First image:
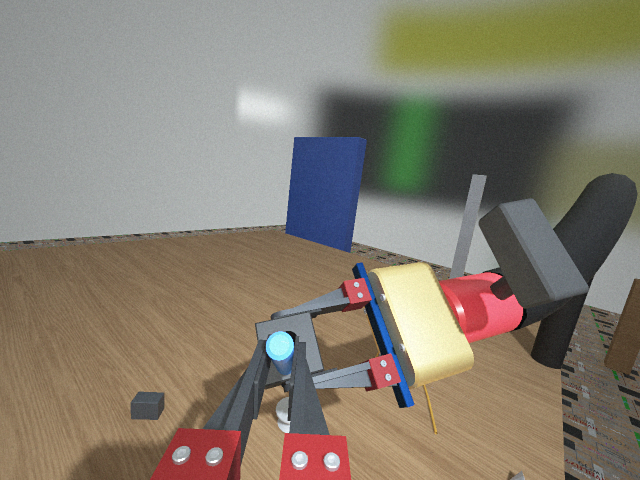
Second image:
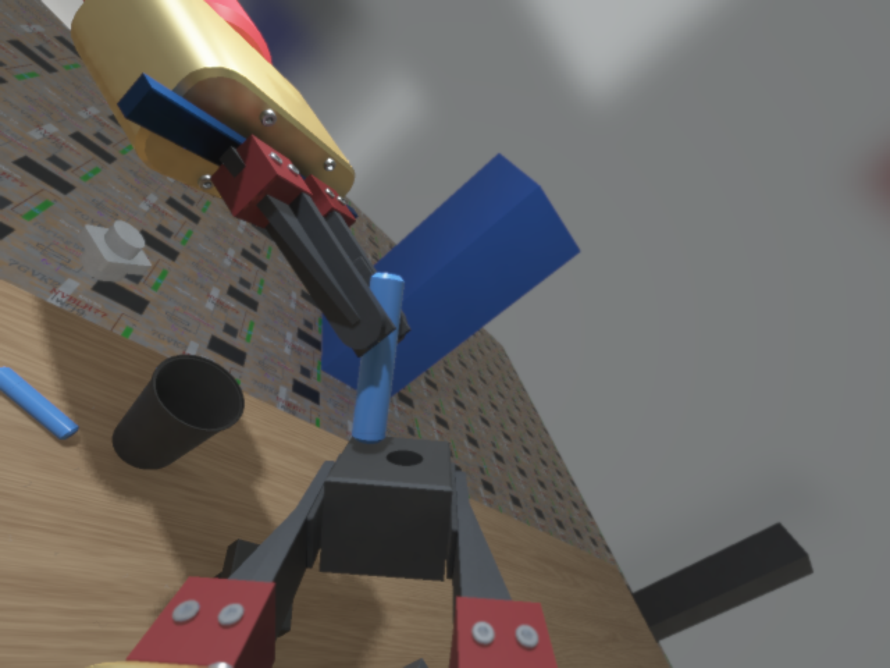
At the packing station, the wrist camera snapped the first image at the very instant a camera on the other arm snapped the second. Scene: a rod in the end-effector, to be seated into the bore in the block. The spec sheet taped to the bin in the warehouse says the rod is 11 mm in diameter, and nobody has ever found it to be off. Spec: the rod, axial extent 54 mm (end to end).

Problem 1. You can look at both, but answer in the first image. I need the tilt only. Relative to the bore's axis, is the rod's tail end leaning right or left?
left

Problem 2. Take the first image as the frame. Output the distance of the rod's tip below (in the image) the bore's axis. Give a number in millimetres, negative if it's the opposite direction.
13

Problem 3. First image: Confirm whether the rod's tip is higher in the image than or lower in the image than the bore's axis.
lower
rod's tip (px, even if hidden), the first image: x=286, y=364
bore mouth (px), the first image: x=288, y=341
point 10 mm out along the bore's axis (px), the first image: x=289, y=337
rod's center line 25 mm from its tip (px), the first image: x=283, y=357
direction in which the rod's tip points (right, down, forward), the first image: [-0.05, 0.52, 0.85]
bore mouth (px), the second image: x=404, y=457
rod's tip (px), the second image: x=368, y=440
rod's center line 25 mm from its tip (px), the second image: x=377, y=364
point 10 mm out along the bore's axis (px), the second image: x=407, y=427
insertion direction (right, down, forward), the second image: [-0.09, 0.99, 0.10]
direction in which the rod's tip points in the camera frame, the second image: [-0.12, 0.99, 0.01]
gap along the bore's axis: 3 mm
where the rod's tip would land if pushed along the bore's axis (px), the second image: x=367, y=449
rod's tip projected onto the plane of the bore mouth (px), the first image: x=285, y=365

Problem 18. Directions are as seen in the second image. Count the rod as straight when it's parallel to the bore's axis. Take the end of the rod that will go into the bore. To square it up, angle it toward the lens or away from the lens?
Away from the lens

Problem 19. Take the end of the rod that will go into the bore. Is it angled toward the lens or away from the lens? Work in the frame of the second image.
Toward the lens
